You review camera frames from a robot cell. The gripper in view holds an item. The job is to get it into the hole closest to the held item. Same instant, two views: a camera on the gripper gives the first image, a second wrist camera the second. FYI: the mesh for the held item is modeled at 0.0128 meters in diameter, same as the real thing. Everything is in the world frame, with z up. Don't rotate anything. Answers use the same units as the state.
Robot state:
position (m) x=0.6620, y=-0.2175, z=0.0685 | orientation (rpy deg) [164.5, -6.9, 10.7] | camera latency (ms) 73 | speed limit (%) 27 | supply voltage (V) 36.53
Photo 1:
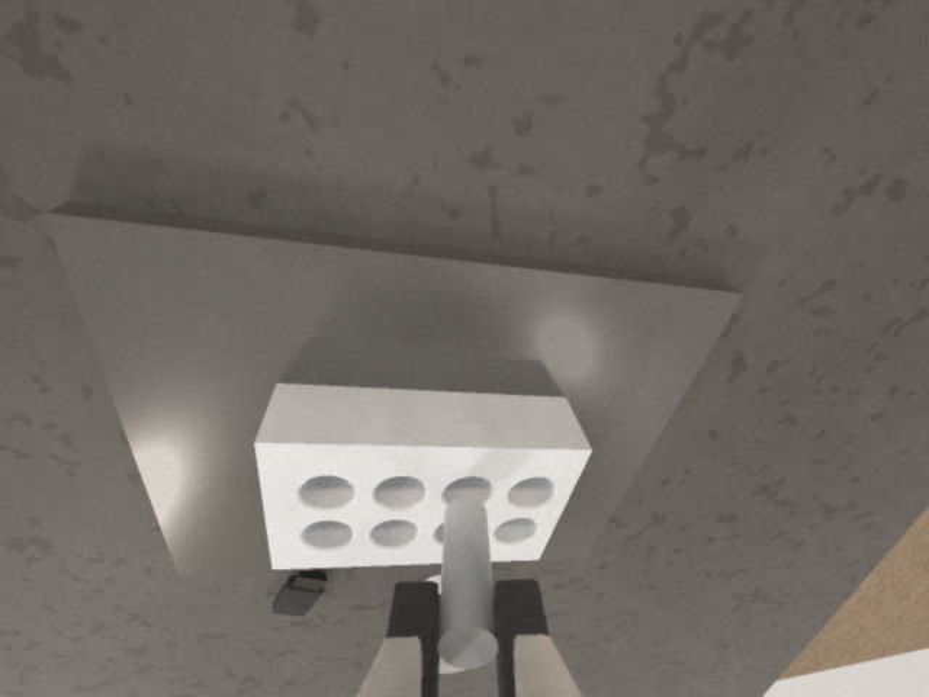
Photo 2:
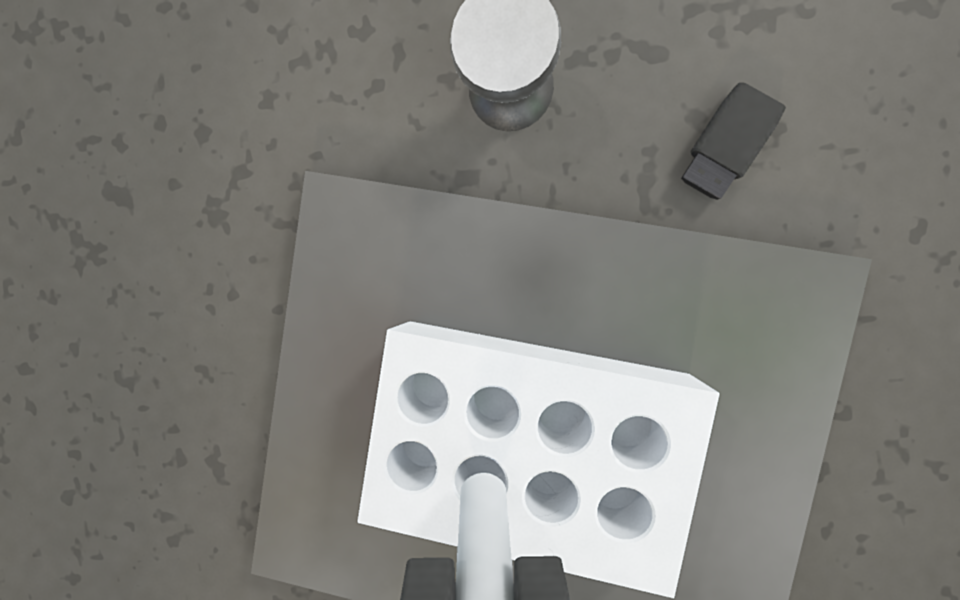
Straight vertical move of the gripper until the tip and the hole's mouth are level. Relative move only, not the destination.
x=0.0000, y=0.0000, z=-0.0059

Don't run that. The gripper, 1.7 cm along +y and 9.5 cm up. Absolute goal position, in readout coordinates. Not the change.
x=0.6620, y=-0.2005, z=0.1635
